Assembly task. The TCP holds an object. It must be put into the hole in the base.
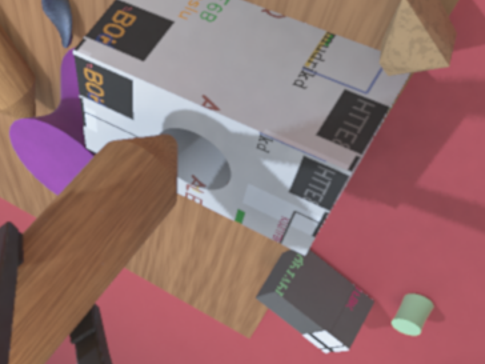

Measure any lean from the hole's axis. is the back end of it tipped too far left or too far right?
left
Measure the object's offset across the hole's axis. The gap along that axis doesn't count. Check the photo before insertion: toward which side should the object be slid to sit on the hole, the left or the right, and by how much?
The right, 10.8 mm
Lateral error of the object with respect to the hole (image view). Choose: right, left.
Left
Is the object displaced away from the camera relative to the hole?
No
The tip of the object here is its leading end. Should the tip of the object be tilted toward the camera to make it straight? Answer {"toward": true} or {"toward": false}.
{"toward": true}
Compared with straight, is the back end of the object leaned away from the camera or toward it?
Toward the camera
